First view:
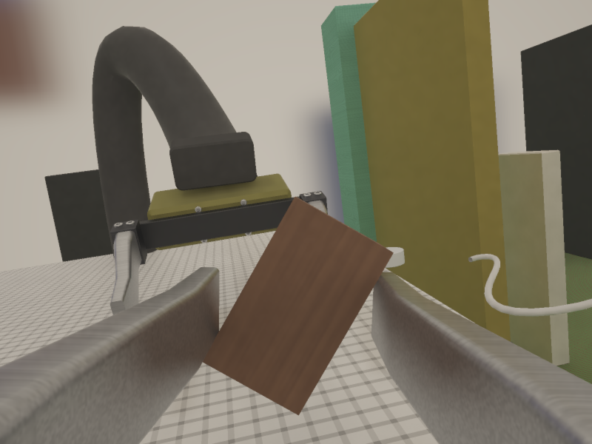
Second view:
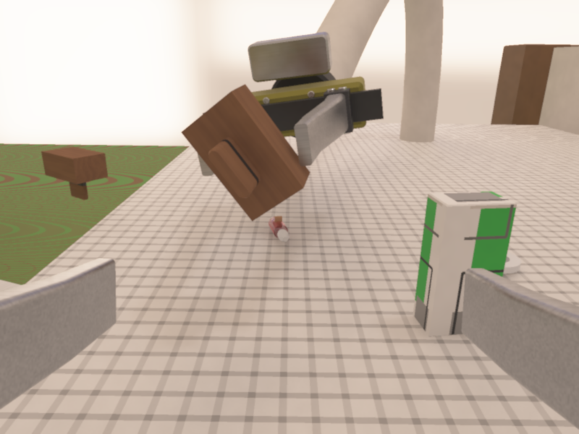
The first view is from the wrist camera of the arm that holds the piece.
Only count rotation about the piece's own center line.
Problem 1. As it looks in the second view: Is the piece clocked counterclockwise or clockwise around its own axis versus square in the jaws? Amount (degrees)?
Counterclockwise, 28 deg

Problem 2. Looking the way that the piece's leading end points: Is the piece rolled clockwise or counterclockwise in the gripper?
Clockwise

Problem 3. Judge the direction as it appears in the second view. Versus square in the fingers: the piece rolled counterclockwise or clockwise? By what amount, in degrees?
Counterclockwise, 28 deg
